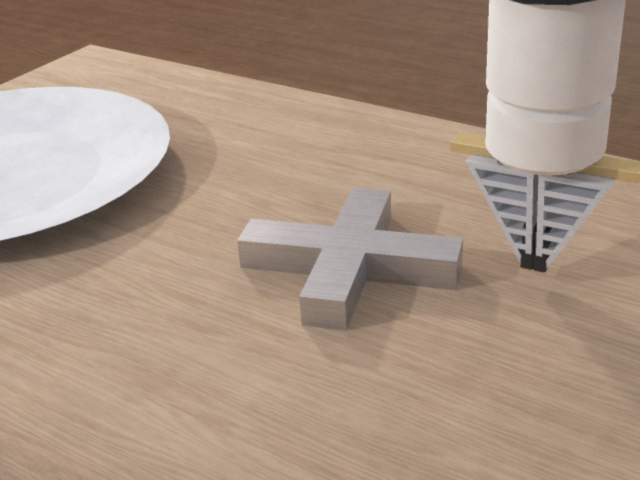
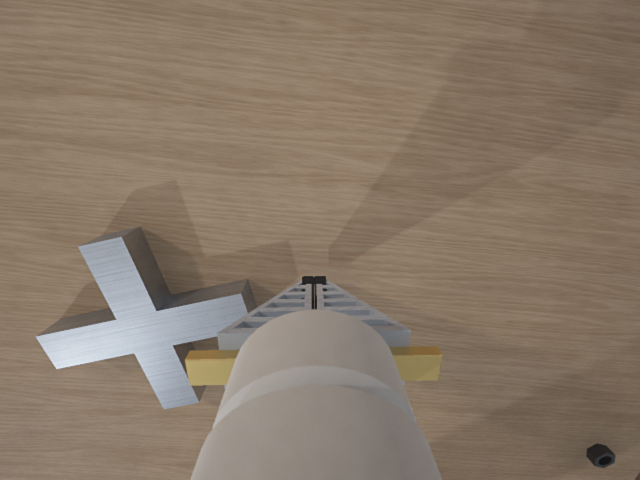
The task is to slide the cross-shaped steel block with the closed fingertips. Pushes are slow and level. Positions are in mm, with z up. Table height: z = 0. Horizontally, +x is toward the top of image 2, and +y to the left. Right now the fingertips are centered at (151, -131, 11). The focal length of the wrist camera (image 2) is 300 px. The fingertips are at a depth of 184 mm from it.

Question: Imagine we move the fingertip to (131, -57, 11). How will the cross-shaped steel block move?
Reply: It slides along with almost no turn.
